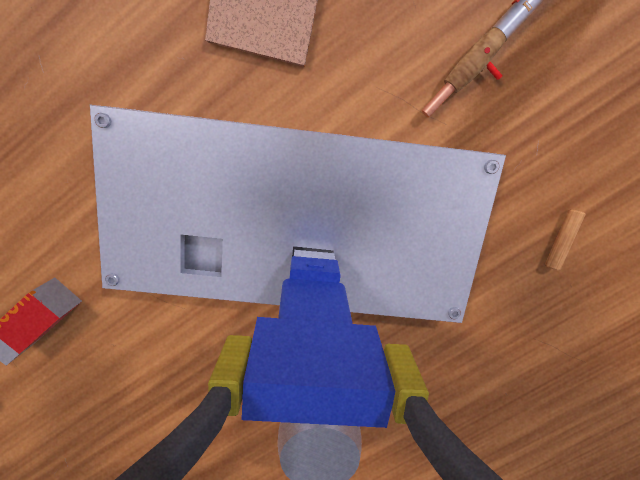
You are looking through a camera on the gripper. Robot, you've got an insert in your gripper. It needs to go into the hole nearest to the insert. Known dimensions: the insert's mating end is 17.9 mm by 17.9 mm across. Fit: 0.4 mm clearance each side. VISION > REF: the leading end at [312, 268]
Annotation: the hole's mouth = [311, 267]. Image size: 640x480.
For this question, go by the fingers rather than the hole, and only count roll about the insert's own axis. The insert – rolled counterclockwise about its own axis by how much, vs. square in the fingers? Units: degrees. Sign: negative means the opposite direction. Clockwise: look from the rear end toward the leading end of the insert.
-3
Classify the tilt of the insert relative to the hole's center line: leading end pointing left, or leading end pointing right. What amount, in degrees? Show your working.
Leading end at [312, 268]
50 mm back along its center line: [315, 336]
If it were straight, that would be at [311, 325]
The difference has a component of 3.9 px right
At about 3.06 px/mm, that's 3.9 / 3.06 = 1.3 mm
Its rear end leans asin(1.3 / 50) = 1° that way, so its leading end points left
So: left, 1°
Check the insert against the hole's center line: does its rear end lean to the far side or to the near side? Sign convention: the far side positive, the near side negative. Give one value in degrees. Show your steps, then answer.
Leading end at [312, 268]
50 mm back along its center line: [315, 336]
If it were straight, that would be at [311, 325]
The difference has a component of 11.1 px to the far side
At about 2.69 px/mm, that's 11.1 / 2.69 = 4.1 mm
Its rear end leans asin(4.1 / 50) = 5° that way, so its leading end points to the near side
So: 5
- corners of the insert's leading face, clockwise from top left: [295, 249], [332, 253], [328, 286], [292, 283]
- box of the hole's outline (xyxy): [289, 246, 334, 287]
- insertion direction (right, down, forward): [-0.02, -0.30, 0.95]
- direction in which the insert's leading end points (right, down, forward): [-0.04, -0.38, 0.93]
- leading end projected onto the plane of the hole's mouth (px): [312, 267]
